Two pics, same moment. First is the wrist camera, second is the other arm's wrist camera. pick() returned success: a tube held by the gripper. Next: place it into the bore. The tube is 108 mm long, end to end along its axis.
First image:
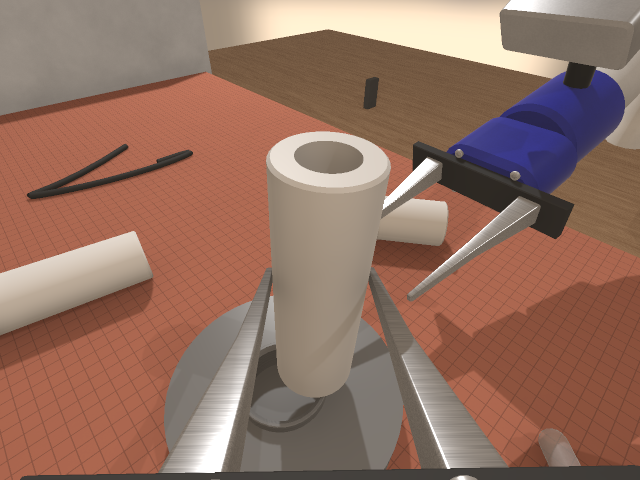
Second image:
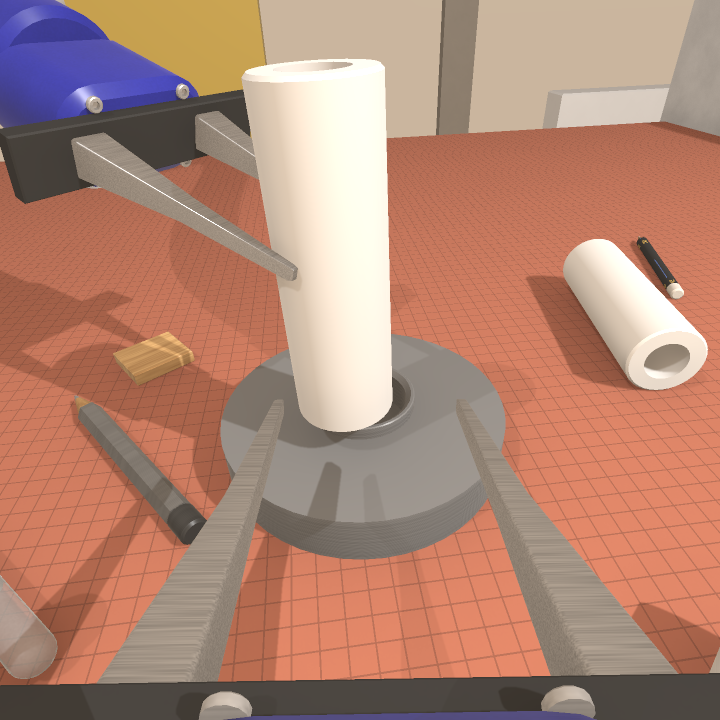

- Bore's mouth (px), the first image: (282, 379)
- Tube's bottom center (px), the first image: (314, 361)
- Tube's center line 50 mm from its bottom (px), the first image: (319, 292)
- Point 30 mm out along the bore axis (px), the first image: (278, 345)
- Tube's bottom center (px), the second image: (345, 398)
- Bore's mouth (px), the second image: (361, 392)
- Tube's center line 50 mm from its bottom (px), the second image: (334, 279)
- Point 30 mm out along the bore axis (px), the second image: (358, 330)
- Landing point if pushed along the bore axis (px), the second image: (347, 417)
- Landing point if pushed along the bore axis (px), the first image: (313, 371)
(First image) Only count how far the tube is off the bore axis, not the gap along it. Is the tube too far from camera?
Yes
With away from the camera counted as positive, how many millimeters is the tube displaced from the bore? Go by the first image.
3.4 mm
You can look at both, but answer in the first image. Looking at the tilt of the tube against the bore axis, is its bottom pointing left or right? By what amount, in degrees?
Left, 2°
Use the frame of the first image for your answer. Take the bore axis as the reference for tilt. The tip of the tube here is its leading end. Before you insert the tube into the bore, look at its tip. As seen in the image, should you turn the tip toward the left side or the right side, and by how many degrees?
The right side, 2 degrees
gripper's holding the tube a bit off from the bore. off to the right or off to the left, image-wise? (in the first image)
to the right
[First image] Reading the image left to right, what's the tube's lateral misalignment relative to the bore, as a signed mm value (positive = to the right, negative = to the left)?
+15.8 mm
